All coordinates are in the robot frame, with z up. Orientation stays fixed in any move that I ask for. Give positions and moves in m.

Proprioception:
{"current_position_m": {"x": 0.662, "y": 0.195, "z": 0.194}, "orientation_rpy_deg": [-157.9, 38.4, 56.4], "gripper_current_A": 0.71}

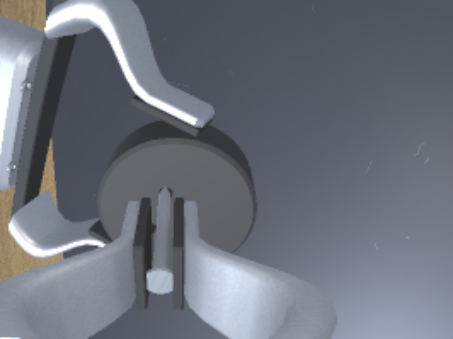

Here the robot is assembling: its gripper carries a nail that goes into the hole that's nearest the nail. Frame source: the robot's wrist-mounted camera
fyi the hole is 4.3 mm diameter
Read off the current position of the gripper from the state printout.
{"x": 0.662, "y": 0.195, "z": 0.194}
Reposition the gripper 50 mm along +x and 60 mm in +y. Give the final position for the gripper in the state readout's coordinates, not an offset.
{"x": 0.712, "y": 0.255, "z": 0.194}
